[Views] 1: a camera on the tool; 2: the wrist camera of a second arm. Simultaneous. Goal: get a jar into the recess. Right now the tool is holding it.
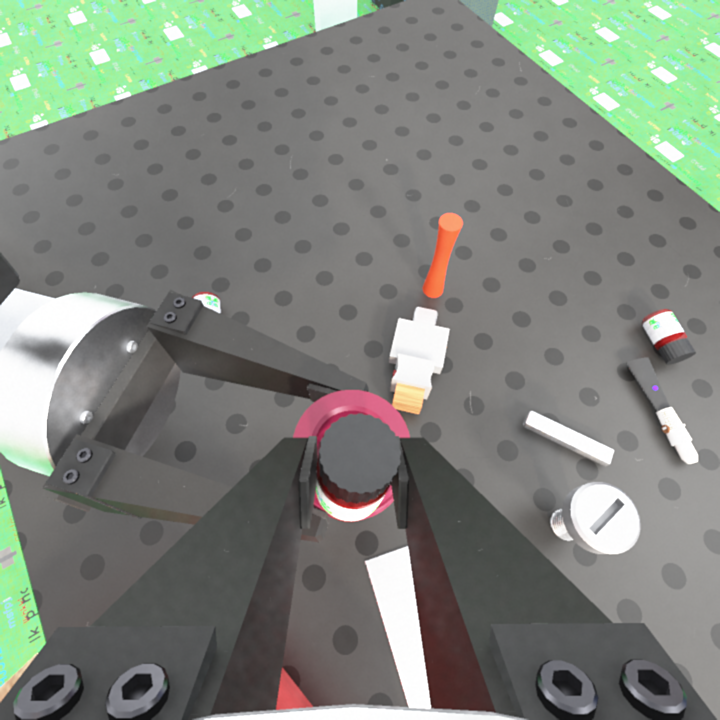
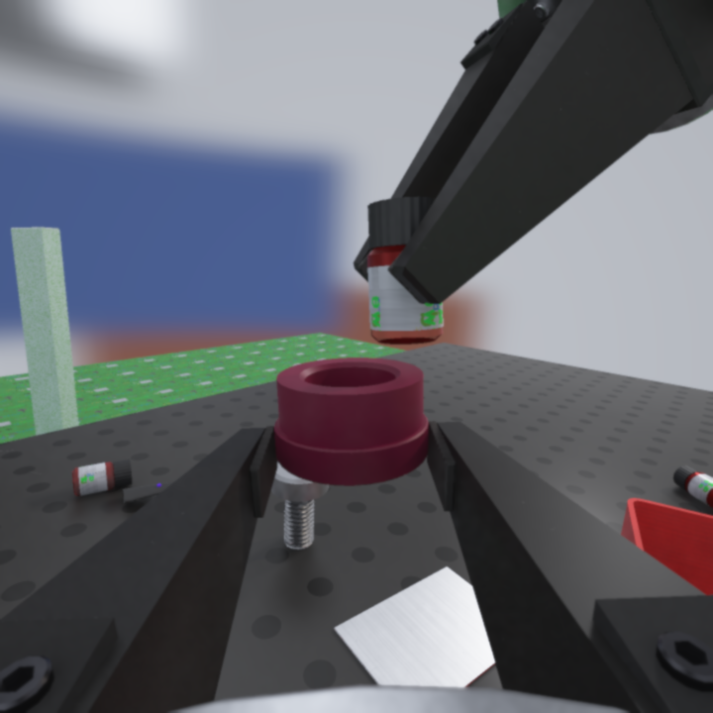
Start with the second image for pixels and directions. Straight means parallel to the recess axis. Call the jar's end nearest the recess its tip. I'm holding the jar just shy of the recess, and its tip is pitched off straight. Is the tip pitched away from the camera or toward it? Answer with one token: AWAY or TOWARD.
TOWARD
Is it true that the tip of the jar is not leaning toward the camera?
No
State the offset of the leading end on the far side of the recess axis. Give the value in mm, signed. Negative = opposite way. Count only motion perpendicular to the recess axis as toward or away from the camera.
5.3
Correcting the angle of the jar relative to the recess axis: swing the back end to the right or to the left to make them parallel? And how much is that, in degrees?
Right, 1 degree
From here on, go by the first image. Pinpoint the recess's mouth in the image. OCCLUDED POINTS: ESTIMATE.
[351, 443]
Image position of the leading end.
[348, 488]
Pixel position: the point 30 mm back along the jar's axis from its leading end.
[357, 462]
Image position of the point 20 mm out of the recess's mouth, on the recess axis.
[353, 423]
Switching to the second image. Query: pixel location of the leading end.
[406, 340]
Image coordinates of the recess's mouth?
[350, 373]
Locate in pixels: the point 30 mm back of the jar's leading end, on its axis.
[403, 237]
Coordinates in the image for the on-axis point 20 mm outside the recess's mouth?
[348, 304]
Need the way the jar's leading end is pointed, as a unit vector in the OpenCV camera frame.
[0.04, 0.99, 0.16]
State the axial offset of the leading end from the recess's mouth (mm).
8.5 mm
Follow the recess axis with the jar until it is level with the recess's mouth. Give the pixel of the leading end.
[406, 368]
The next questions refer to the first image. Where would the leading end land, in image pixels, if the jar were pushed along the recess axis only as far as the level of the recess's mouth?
[348, 493]
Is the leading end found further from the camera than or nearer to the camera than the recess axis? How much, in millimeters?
Nearer, 17.7 mm
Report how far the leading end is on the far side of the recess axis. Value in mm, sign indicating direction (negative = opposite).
-17.7
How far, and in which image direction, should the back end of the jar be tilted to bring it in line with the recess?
3° to the left
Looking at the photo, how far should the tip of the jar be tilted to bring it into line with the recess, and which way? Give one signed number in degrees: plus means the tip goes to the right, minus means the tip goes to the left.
3°
